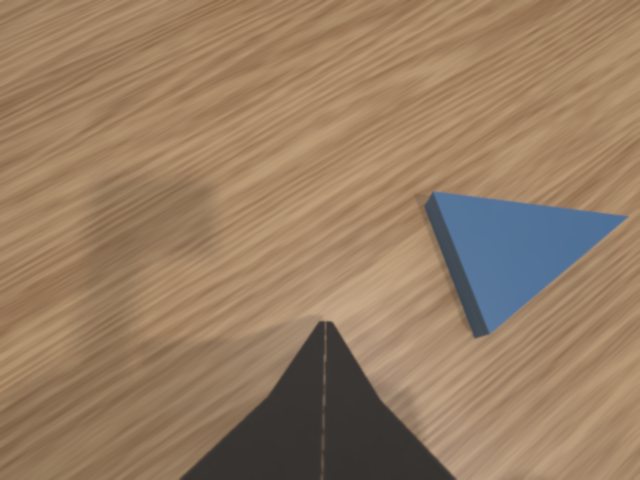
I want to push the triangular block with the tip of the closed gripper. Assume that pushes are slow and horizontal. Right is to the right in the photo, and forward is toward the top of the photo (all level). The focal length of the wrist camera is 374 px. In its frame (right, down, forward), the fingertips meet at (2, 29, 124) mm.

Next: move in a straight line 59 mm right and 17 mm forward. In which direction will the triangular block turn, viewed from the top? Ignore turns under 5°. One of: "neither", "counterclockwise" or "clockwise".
counterclockwise

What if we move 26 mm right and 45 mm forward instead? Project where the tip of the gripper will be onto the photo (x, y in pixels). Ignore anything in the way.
(393, 205)

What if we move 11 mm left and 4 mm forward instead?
(292, 314)
